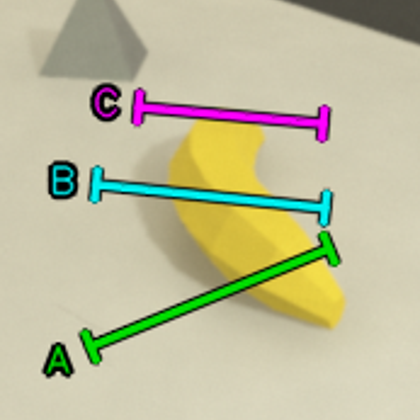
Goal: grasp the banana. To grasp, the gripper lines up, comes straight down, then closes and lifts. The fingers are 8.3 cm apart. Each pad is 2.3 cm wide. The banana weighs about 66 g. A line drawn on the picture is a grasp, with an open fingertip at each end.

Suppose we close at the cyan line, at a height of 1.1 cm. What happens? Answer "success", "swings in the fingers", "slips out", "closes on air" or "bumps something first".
success
